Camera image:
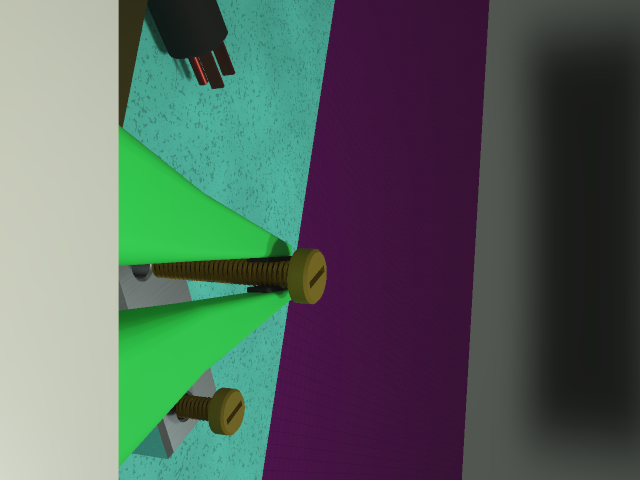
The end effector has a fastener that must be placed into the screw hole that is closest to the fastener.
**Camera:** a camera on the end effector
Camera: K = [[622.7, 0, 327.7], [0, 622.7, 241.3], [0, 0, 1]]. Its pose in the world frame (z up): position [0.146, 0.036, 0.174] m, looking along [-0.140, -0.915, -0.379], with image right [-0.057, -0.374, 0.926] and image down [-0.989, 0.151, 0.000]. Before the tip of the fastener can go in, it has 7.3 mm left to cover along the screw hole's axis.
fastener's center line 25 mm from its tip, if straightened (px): x=230, y=266
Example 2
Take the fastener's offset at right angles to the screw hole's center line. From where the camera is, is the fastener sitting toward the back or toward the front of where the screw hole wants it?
front
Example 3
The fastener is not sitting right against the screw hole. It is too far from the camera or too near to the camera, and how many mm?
Too near to the camera, by 1.5 mm.
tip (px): x=159, y=265
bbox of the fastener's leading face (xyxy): [151, 252, 166, 277]
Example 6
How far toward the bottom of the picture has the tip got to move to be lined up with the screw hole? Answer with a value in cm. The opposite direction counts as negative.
0.00
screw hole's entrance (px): x=142, y=264
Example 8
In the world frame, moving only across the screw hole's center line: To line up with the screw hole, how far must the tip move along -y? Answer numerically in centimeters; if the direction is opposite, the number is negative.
0.14
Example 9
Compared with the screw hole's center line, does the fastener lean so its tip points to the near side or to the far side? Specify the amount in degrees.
0 degrees
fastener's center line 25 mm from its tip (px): x=230, y=270
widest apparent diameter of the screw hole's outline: 29 px
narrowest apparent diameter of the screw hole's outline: 19 px
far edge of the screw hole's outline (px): x=152, y=264
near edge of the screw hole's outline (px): x=133, y=264
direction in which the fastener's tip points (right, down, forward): [-0.93, -0.05, 0.38]
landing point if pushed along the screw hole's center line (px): x=139, y=264
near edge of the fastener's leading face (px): x=151, y=265
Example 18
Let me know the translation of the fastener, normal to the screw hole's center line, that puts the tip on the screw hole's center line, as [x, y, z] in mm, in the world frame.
[-0.2, -1.4, 0.0]
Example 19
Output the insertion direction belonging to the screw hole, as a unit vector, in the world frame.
[0.00, 0.00, -1.00]
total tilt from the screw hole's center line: 3 degrees
